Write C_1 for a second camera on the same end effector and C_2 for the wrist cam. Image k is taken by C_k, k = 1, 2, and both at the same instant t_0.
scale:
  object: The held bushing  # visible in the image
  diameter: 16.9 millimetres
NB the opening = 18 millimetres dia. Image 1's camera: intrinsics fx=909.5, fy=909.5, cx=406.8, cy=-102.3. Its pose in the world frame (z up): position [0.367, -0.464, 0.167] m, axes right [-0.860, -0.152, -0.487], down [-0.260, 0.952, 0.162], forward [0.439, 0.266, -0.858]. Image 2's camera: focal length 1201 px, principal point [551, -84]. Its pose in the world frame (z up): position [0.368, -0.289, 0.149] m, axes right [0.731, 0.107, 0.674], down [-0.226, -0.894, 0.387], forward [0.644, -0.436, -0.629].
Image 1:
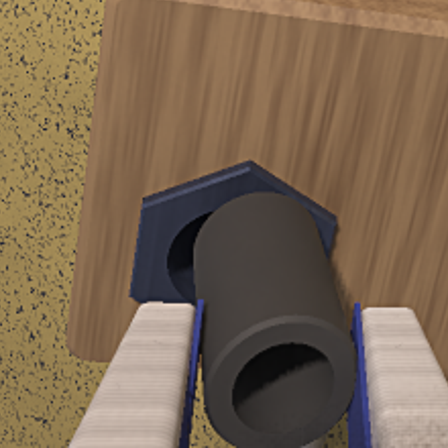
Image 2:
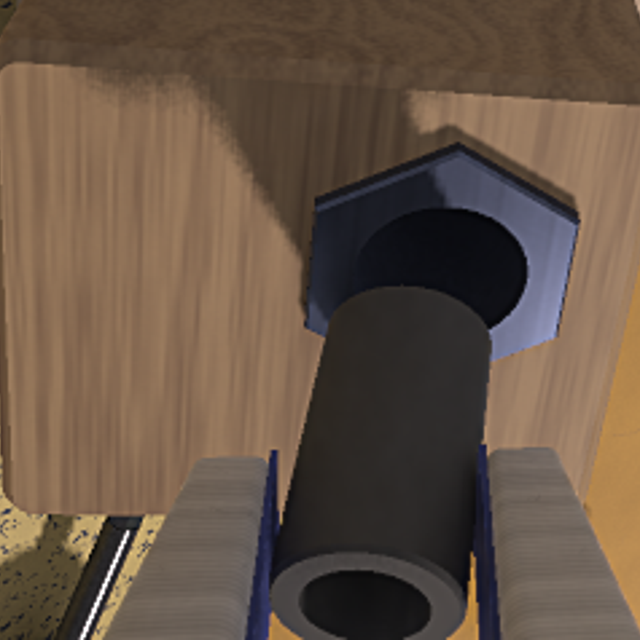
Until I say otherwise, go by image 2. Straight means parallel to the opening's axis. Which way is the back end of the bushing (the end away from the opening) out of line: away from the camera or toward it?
Away from the camera
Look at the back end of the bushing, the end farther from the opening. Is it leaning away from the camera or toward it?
Away
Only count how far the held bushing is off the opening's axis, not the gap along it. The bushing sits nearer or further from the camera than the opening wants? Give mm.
Further, 5.1 mm.
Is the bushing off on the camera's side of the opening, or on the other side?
the other side
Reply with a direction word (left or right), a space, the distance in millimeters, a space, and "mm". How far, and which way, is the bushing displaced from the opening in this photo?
left 3.4 mm
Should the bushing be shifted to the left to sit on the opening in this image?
No
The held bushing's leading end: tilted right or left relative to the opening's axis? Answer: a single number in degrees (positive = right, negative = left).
+8
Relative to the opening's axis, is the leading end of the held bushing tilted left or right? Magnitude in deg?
8 degrees right
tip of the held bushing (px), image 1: [257, 249]
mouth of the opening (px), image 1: [232, 262]
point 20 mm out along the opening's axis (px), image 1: [222, 378]
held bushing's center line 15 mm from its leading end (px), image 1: [270, 320]
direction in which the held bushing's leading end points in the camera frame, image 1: [-0.26, -0.20, 0.94]
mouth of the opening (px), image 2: [441, 277]
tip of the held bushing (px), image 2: [409, 342]
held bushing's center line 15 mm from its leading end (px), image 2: [386, 478]
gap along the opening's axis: 3.7 mm
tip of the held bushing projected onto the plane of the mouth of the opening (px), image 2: [409, 317]
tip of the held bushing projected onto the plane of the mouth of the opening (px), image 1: [258, 231]
